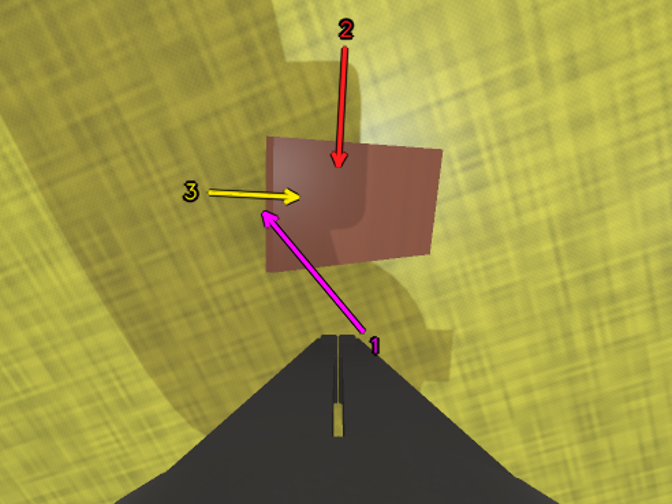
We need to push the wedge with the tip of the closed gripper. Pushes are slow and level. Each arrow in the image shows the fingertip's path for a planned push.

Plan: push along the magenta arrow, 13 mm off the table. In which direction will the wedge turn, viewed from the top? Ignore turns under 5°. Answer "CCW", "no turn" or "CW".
CW
